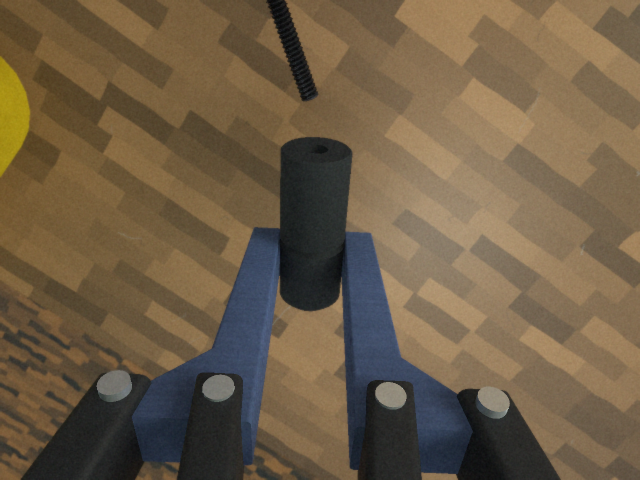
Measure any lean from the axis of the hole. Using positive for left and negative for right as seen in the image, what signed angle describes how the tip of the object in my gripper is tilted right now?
-21.5°
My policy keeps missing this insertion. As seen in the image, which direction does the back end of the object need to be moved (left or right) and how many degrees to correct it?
Right, 21.5 degrees
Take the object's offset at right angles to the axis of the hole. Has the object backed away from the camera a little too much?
Yes
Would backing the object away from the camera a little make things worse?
Yes
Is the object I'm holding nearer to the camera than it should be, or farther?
It's farther than it should be.
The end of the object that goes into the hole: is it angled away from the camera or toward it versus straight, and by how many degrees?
Away from the camera, 2.6°
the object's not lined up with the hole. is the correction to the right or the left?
to the right
